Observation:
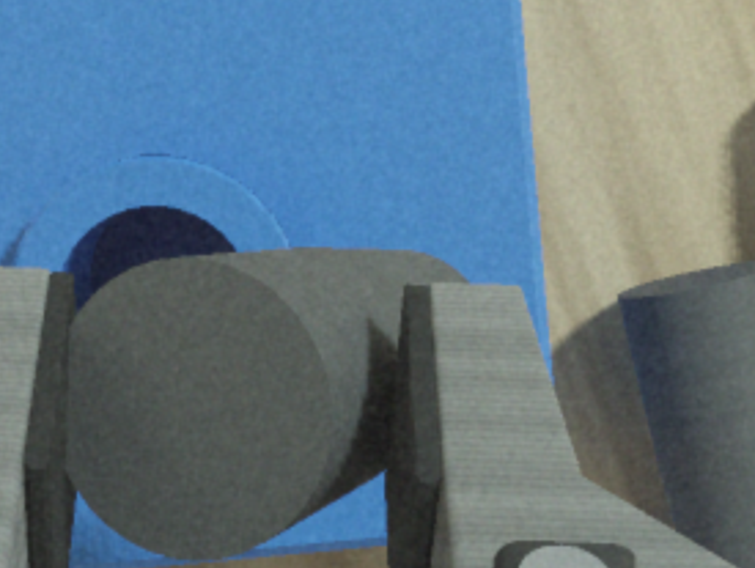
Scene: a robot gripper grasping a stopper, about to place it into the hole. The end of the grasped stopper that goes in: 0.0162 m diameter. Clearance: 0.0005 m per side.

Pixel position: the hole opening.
x=154, y=304

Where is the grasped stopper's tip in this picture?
x=401, y=341

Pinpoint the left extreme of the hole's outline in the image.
x=55, y=304

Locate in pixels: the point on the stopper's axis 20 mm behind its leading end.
x=309, y=371

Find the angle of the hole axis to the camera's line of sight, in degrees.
5

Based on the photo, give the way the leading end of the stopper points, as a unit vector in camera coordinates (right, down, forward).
[0.38, -0.10, 0.92]

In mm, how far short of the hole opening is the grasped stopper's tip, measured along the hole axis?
Can't tell exactly when looking along the axis: roughly 14 to 33 mm. A side view would settle it.

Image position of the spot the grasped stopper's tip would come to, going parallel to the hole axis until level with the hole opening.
x=378, y=311

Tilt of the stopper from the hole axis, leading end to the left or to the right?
Right

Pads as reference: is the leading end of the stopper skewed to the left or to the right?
Right

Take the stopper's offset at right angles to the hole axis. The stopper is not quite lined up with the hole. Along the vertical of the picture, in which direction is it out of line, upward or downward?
Downward

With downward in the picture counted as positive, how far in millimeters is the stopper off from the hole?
+0.6 mm
